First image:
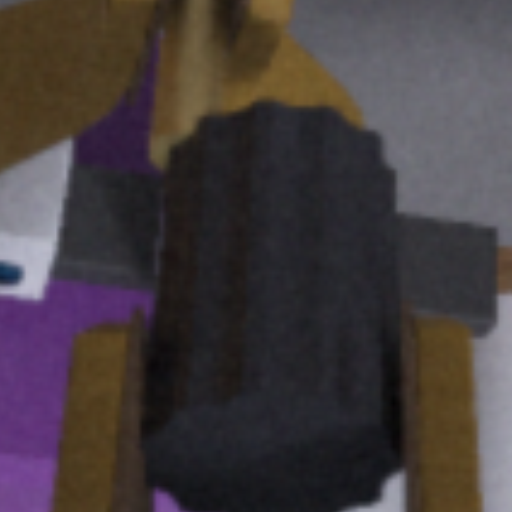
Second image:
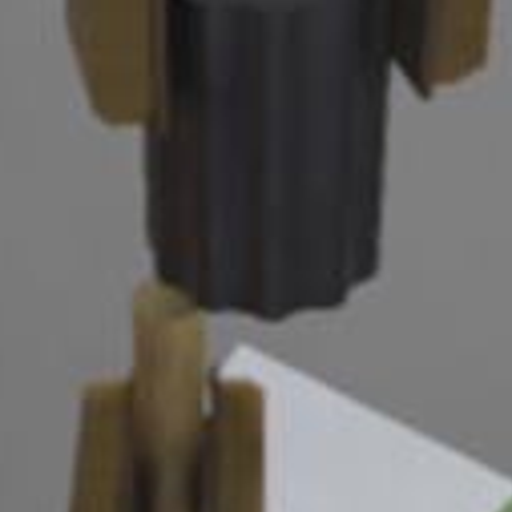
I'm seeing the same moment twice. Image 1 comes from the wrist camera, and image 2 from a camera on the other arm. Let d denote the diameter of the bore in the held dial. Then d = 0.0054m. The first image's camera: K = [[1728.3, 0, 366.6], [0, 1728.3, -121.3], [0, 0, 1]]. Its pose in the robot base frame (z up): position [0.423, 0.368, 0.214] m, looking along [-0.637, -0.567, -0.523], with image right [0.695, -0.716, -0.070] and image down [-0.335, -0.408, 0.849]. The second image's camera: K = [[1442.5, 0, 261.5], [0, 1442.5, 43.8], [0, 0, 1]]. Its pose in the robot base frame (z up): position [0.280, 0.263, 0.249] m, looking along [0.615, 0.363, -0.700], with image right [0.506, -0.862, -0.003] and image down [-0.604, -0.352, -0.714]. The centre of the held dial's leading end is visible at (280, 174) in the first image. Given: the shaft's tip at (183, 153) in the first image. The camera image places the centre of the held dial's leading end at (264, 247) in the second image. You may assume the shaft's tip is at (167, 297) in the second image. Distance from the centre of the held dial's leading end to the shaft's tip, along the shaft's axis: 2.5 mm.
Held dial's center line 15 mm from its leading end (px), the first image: (274, 358)
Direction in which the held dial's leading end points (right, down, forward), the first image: [-0.01, -0.67, 0.74]
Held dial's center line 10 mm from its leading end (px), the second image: (265, 124)
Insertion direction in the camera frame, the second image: [-0.01, 0.89, 0.46]
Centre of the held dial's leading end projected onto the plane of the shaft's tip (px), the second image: (264, 276)
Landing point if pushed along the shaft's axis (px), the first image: (281, 146)
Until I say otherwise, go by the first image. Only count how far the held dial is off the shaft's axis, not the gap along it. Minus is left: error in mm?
7.0 mm
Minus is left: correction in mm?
-7.0 mm
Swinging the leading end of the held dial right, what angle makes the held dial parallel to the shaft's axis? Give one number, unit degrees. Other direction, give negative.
0
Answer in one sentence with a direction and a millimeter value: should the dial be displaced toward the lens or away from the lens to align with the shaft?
It should be displaced 1.4 mm away from the lens.
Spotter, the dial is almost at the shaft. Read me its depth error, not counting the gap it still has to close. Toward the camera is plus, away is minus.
+1.4 mm
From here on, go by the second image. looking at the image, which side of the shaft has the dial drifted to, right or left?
right
